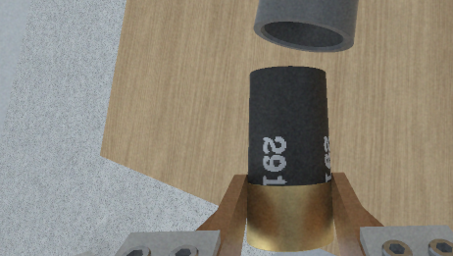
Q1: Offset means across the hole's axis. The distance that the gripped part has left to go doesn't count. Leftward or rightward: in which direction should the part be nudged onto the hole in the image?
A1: Rightward

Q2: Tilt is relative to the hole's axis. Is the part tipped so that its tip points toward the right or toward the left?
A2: Its tip points toward the left.
